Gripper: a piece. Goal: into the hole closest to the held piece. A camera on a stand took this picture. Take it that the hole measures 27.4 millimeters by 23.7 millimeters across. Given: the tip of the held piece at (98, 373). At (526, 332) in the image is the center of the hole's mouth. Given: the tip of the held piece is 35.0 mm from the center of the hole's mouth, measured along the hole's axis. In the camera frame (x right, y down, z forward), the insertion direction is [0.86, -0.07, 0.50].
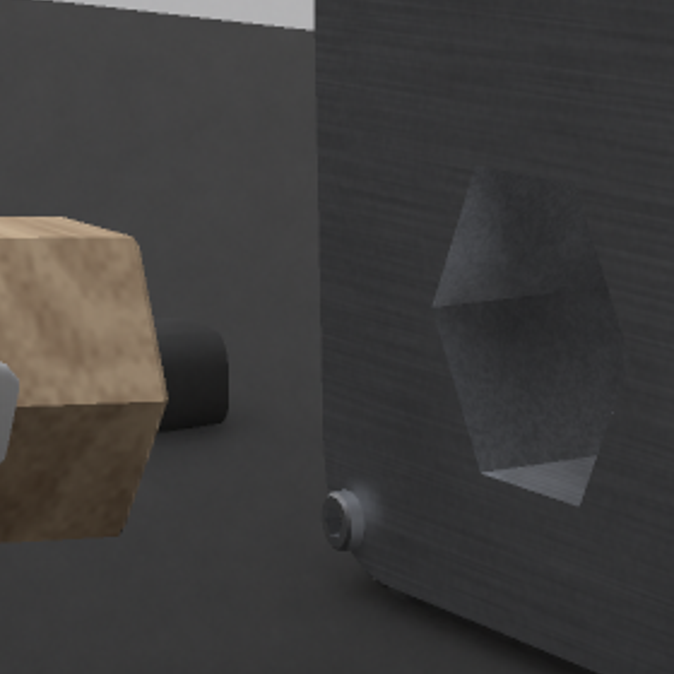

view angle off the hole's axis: 58 deg
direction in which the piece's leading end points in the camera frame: [0.87, 0.01, 0.50]
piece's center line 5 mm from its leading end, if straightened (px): (32, 381)
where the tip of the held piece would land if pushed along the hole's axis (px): (526, 321)

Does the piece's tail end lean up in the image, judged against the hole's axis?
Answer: yes

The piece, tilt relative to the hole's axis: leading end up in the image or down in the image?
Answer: down

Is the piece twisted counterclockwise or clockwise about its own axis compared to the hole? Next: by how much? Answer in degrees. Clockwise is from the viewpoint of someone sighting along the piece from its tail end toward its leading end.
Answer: 0 deg
